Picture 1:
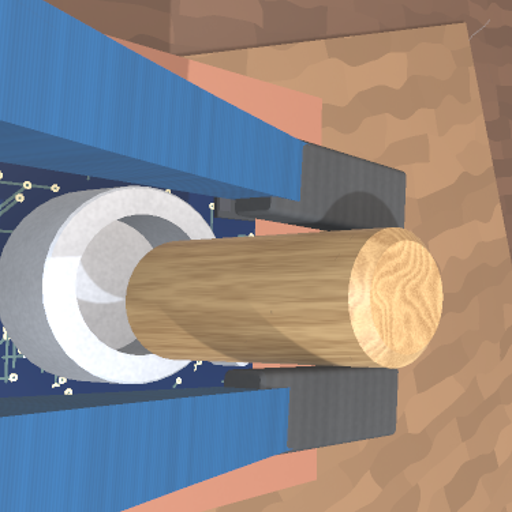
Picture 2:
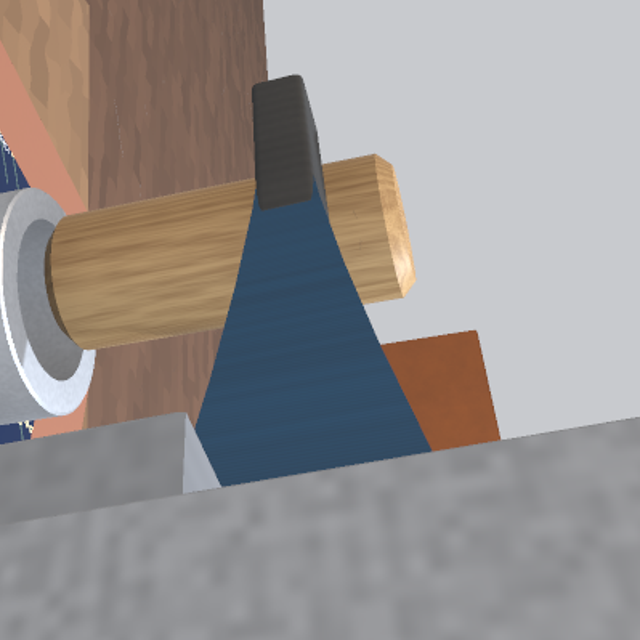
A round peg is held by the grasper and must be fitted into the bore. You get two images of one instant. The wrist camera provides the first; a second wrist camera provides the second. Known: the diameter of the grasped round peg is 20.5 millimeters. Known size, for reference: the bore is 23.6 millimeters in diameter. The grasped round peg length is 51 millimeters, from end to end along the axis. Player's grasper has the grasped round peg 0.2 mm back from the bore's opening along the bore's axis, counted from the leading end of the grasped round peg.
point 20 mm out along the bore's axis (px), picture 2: (184, 275)

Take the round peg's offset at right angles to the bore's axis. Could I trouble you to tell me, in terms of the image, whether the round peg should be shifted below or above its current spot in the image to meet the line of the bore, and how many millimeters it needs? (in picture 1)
Above, 2.7 mm

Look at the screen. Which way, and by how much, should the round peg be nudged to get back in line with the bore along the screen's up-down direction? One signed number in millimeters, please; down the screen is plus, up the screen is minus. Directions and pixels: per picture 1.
-2.7 mm
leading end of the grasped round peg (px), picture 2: (67, 284)
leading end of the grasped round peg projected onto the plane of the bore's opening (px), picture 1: (173, 300)

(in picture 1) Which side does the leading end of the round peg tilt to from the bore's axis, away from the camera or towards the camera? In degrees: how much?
away, 0.3 degrees
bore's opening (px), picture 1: (145, 284)

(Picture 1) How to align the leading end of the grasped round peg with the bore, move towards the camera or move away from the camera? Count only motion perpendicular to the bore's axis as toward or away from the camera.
towards

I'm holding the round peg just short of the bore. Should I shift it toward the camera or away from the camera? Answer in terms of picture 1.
I should shift it toward the camera.
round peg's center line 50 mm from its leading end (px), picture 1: (403, 297)
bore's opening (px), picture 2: (53, 298)
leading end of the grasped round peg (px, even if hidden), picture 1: (174, 300)
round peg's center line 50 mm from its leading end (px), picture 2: (397, 223)
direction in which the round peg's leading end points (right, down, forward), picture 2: [-0.96, 0.20, 0.22]
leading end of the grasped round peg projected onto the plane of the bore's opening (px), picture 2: (66, 284)
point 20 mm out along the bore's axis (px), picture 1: (229, 283)

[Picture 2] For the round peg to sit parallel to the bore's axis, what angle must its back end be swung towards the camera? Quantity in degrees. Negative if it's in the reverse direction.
-0.6
